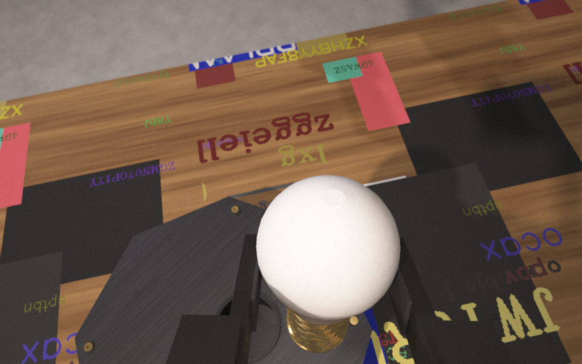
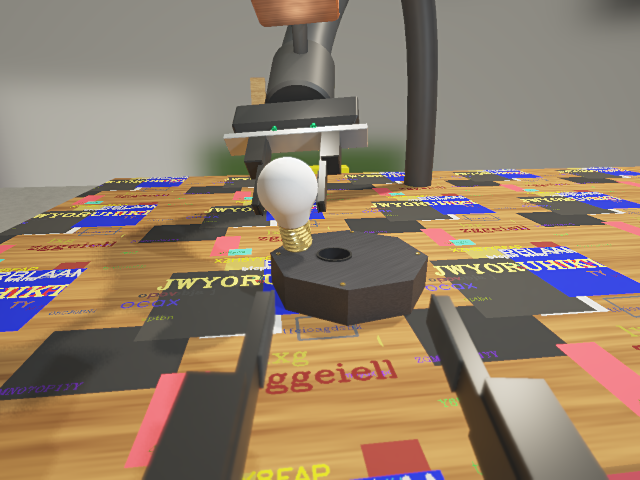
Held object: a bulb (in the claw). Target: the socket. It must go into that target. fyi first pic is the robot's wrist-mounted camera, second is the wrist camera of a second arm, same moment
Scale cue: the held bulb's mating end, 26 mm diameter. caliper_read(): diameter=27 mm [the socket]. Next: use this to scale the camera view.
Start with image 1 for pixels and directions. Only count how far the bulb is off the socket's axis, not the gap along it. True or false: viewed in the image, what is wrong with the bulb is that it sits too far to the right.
True
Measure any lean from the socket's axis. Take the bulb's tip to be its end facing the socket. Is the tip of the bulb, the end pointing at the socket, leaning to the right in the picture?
No
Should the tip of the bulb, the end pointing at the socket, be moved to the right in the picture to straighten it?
Yes
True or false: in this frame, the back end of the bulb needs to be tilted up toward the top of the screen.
False
